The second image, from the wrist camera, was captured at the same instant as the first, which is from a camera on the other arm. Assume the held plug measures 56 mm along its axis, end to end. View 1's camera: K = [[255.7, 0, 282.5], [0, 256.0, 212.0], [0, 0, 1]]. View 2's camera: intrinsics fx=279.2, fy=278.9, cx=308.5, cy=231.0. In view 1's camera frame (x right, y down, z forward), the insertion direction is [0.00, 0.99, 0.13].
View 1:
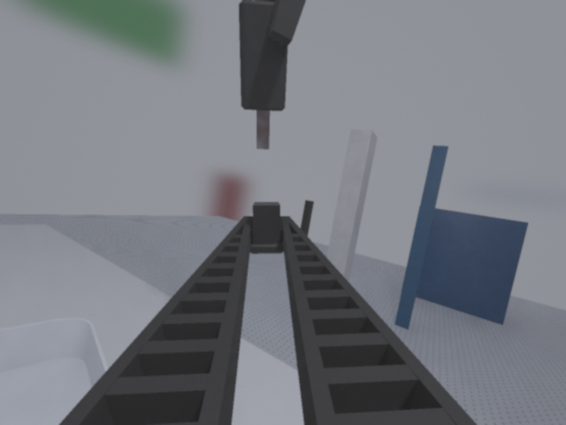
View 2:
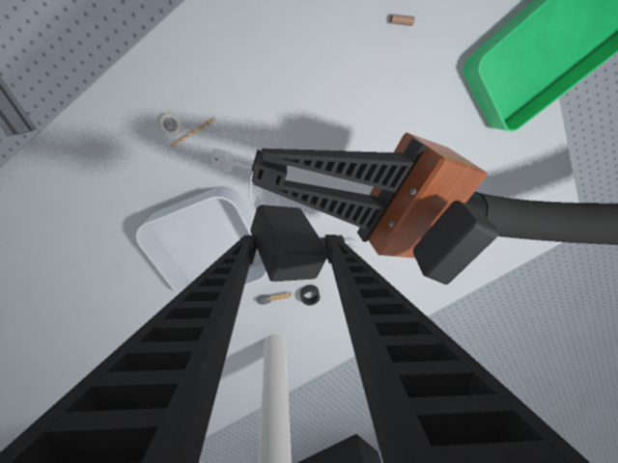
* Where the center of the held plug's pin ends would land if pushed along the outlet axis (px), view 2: (268, 179)

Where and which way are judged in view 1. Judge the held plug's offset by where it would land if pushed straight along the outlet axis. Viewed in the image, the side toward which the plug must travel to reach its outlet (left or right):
Right

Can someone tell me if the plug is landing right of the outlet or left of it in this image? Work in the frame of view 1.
It's landing left of it.
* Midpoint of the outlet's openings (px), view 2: (269, 177)
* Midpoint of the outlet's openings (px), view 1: (266, 203)

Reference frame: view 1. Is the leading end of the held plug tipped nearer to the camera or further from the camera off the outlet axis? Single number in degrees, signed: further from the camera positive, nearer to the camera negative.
19

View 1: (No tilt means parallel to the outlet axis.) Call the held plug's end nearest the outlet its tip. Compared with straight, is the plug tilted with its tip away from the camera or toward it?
It's tilted with its tip away from the camera.

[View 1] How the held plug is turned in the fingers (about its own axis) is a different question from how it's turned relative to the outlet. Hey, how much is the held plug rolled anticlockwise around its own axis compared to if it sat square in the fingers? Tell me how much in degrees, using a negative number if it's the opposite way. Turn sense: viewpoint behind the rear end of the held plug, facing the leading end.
-19
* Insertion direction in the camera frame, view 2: [-0.08, -0.59, 0.80]
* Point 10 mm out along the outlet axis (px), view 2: (268, 184)
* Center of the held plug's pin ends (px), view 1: (262, 146)
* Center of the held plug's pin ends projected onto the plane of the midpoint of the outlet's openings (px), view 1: (263, 203)
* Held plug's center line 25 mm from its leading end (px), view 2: (279, 226)
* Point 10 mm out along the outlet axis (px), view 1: (266, 184)
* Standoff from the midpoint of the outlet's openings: 29.3 mm
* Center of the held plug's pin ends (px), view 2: (266, 201)
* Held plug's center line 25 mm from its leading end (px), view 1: (263, 92)

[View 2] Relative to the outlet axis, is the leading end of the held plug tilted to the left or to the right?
Left

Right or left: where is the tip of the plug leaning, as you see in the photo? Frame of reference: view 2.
left
